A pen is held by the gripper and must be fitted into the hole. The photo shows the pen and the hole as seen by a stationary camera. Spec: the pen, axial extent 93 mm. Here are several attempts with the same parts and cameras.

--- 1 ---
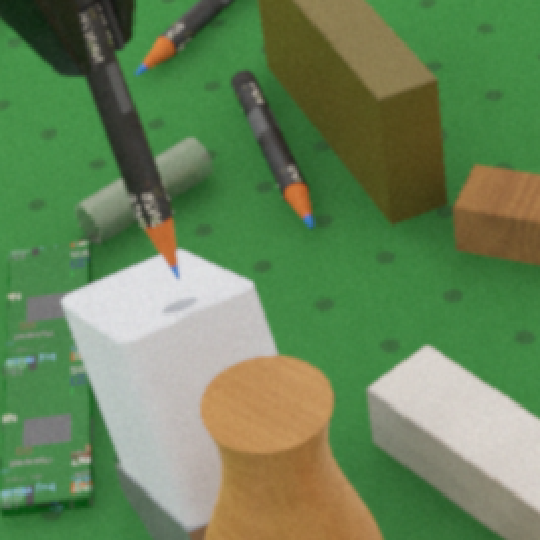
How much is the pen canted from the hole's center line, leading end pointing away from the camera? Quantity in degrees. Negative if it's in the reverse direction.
+12.4
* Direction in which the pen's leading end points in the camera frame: [0.33, 0.86, 0.38]
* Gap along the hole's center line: 6.9 mm

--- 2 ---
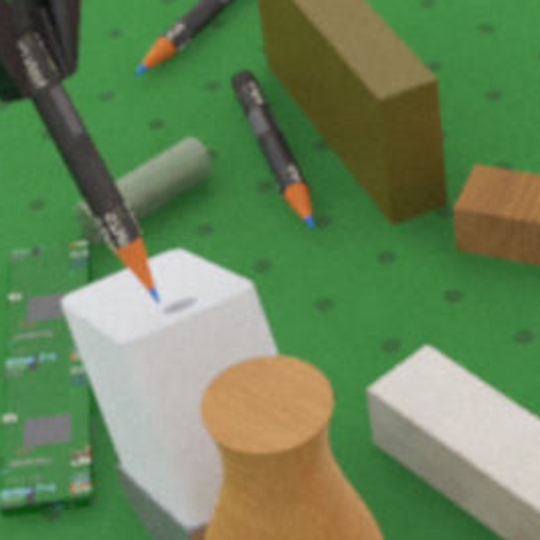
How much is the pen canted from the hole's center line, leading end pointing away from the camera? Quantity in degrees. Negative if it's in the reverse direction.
+0.2
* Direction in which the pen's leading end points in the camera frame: [0.46, 0.87, 0.18]
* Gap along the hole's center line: 1.2 mm

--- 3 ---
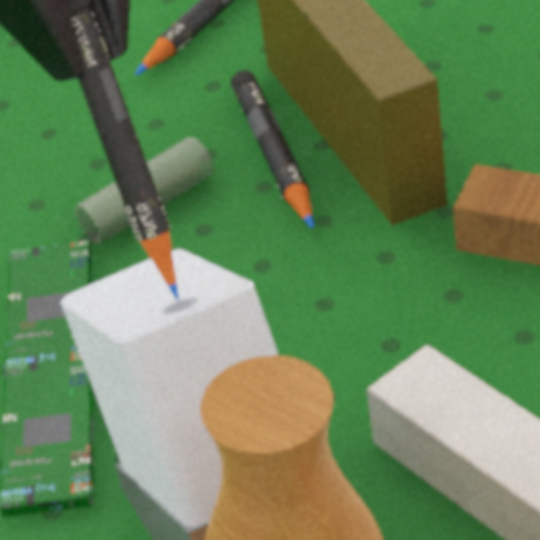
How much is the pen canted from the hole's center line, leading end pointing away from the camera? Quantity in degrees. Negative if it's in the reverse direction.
0.0
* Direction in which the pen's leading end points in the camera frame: [0.34, 0.92, 0.18]
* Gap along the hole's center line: 1.8 mm

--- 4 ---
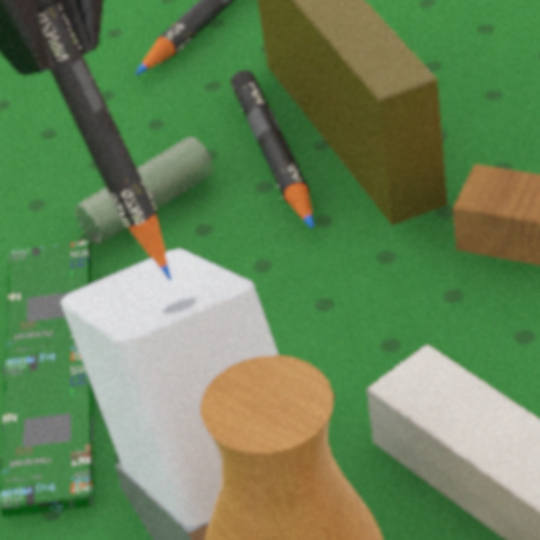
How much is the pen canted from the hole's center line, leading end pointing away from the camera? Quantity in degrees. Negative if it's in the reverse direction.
+3.5
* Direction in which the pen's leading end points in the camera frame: [0.43, 0.87, 0.23]
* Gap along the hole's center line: 6.6 mm

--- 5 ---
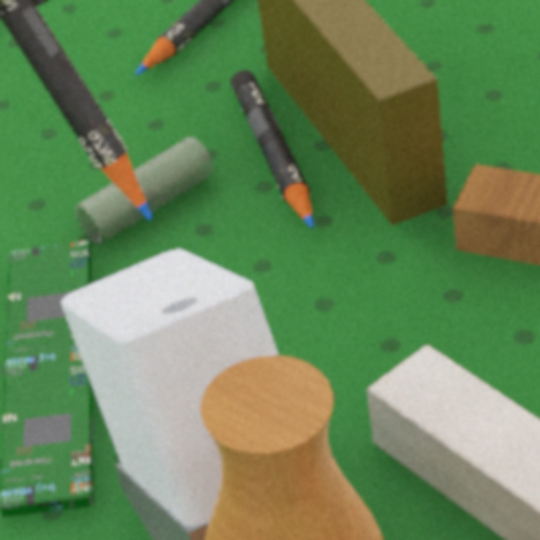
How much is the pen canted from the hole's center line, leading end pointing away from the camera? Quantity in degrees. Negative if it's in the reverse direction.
+0.2
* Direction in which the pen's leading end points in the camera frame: [0.54, 0.83, 0.17]
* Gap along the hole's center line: 24.2 mm

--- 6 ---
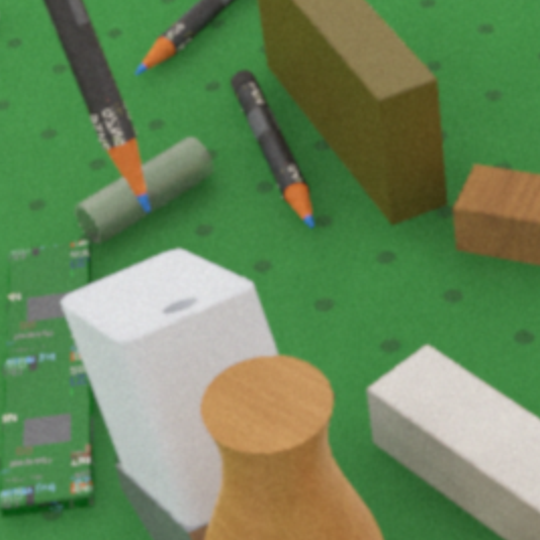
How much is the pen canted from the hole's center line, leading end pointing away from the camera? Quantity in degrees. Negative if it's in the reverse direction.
-5.4
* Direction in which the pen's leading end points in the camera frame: [0.38, 0.92, 0.08]
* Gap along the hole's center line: 29.2 mm

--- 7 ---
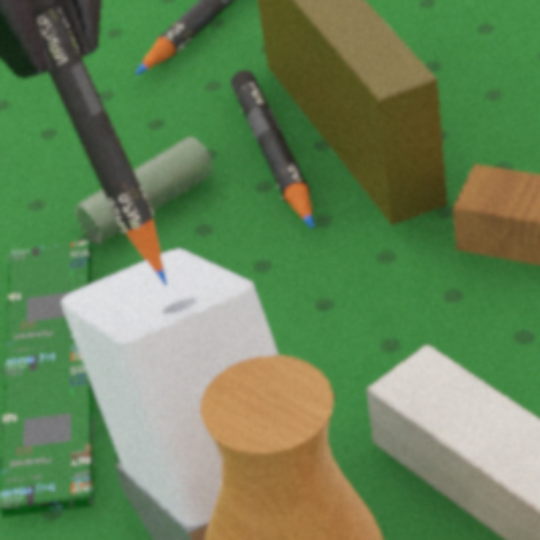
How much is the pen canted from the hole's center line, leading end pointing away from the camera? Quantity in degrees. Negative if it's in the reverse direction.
+3.9
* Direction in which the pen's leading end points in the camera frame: [0.41, 0.88, 0.24]
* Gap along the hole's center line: 6.2 mm

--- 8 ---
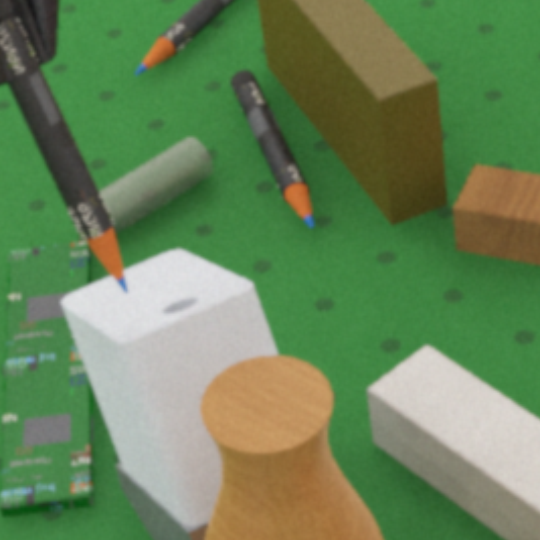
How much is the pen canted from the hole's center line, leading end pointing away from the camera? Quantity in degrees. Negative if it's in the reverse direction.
+5.5
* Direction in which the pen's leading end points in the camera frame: [0.41, 0.87, 0.27]
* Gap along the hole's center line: 8.5 mm
